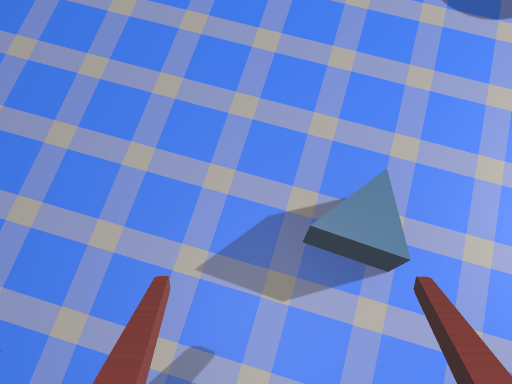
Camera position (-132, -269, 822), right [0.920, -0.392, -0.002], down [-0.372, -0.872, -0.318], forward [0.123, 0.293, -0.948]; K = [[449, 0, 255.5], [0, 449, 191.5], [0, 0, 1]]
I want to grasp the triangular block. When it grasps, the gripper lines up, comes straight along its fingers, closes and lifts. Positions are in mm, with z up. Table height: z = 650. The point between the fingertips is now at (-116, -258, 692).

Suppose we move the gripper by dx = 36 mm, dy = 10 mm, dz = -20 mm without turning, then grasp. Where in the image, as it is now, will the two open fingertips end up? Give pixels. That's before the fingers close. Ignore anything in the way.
(270, 221) and (473, 221)

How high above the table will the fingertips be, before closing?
22 mm

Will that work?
Yes
